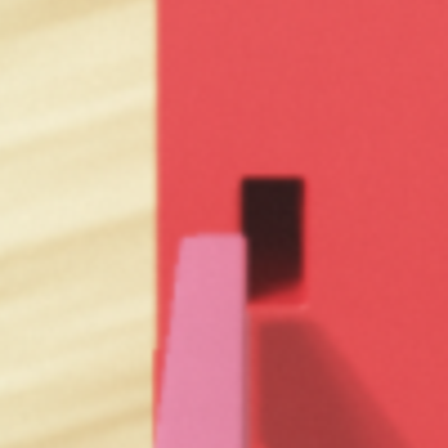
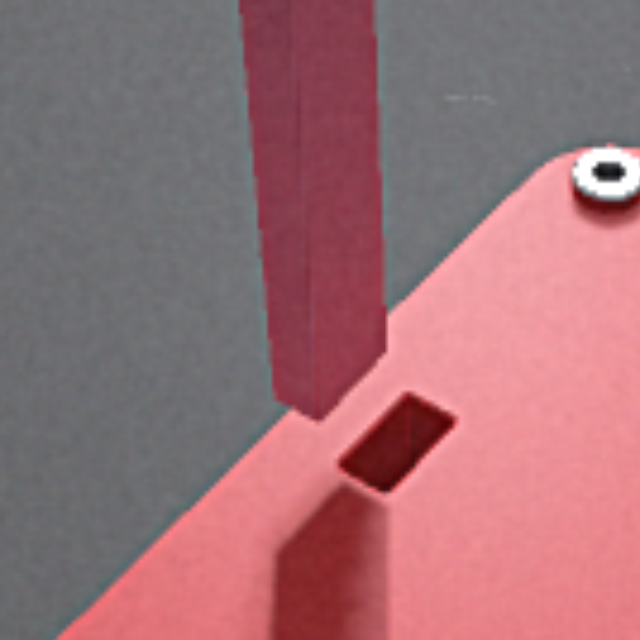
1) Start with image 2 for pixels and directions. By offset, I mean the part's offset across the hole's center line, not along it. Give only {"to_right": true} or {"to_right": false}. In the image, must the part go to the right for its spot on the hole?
{"to_right": true}
